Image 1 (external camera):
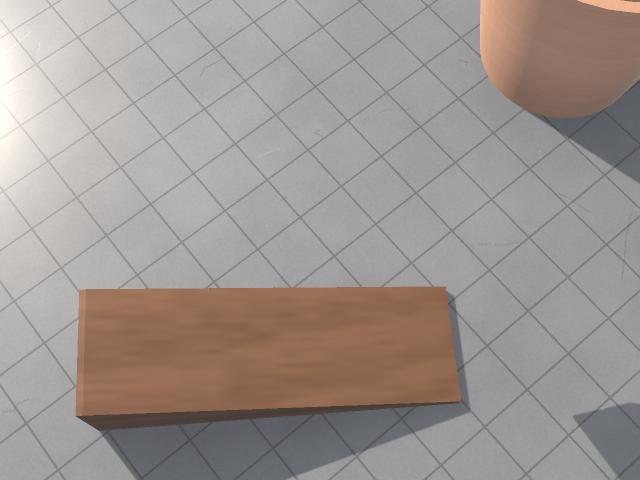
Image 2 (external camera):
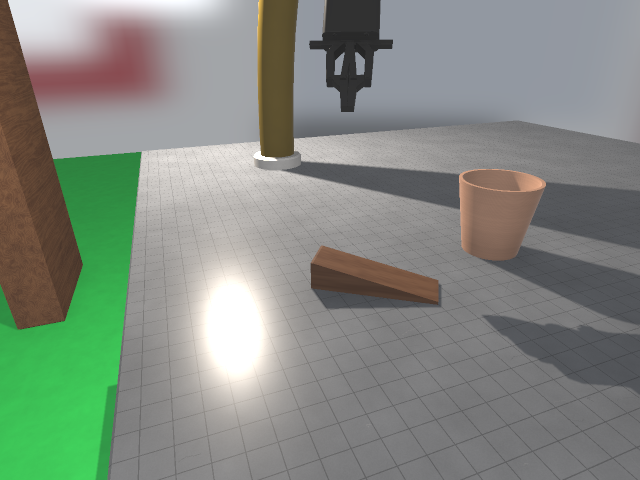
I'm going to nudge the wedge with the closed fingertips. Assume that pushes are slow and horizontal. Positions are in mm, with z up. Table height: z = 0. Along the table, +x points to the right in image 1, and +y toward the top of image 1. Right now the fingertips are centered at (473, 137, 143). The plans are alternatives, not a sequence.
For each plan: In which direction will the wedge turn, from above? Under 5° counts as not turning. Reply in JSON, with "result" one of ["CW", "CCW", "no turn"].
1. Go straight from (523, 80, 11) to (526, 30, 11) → {"result": "CW"}
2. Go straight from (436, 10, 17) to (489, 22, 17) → {"result": "no turn"}
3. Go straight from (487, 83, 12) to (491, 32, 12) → {"result": "CCW"}
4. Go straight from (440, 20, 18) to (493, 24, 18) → {"result": "no turn"}
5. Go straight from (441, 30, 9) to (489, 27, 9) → {"result": "no turn"}
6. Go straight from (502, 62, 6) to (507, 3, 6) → {"result": "CCW"}
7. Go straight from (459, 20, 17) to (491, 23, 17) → {"result": "no turn"}
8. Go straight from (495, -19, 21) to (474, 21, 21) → {"result": "CW"}
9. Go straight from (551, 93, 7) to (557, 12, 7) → {"result": "CW"}
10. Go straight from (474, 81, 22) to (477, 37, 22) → {"result": "CCW"}
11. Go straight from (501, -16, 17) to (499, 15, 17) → {"result": "CW"}
